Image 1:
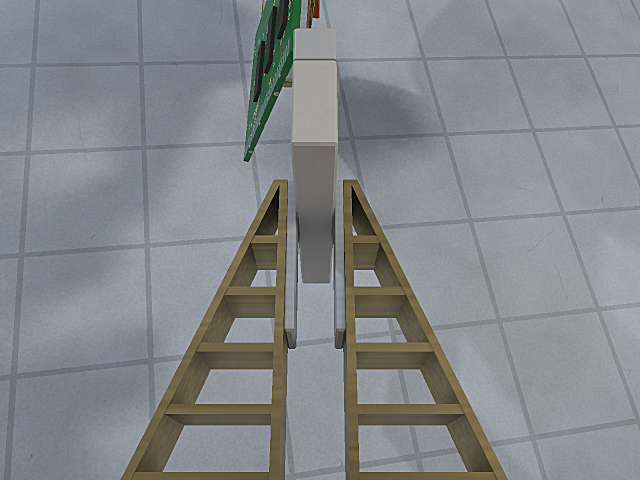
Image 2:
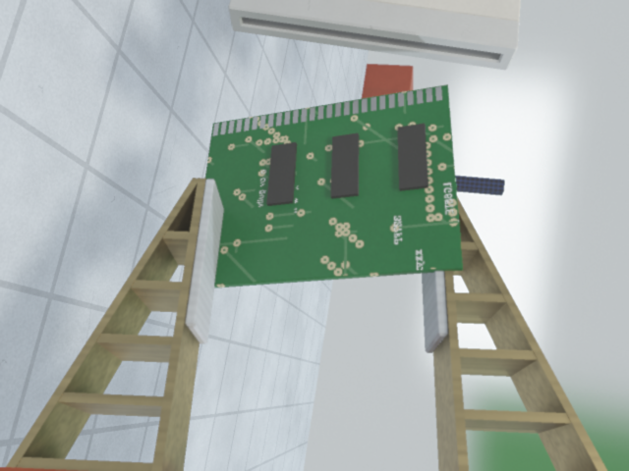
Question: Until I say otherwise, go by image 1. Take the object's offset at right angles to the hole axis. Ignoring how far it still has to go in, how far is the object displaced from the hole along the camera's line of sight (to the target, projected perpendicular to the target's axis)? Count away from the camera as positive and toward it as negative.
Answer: +8 mm
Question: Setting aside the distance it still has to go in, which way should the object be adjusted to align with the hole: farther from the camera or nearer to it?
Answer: Nearer
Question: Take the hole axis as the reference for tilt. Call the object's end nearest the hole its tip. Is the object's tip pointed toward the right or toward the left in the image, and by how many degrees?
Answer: Toward the left, 2°
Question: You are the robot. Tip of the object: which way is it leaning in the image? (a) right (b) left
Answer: b
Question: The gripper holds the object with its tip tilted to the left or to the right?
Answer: The tip is tilted to the left.
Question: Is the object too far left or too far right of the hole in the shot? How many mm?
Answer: Left, 12 mm
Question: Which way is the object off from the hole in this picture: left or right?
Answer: left
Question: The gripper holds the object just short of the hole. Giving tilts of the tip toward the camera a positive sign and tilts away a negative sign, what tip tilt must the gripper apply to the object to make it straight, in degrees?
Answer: +9°
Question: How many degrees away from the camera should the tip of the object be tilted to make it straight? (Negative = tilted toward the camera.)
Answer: -9°
